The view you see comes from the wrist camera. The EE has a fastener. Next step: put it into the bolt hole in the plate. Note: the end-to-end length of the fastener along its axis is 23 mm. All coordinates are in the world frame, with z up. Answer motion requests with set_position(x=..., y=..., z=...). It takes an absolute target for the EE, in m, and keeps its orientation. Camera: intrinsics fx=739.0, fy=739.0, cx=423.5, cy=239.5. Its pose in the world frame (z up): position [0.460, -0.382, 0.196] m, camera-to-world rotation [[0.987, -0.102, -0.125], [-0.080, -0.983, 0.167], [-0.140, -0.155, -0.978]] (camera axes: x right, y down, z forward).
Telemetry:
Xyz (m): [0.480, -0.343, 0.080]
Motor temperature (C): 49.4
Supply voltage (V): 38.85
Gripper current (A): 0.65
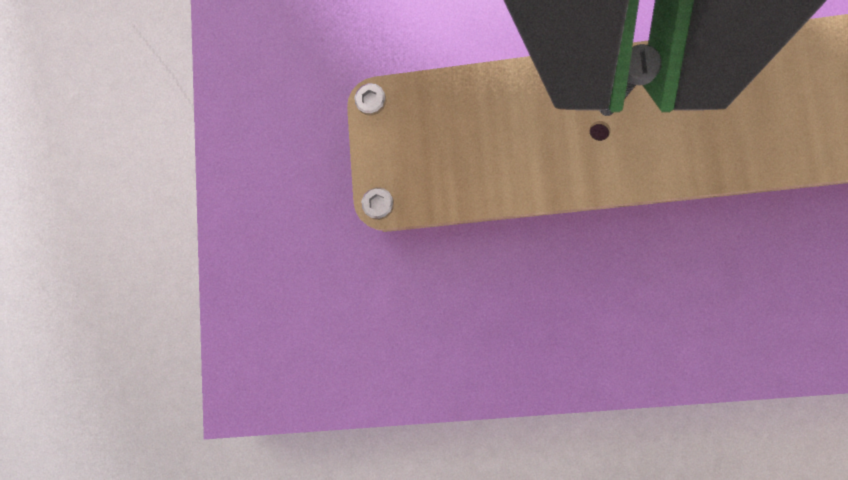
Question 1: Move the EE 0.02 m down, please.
set_position(x=0.480, y=-0.343, z=0.060)
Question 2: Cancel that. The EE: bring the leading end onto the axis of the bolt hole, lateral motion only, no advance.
set_position(x=0.481, y=-0.341, z=0.080)
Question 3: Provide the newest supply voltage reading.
38.85 V
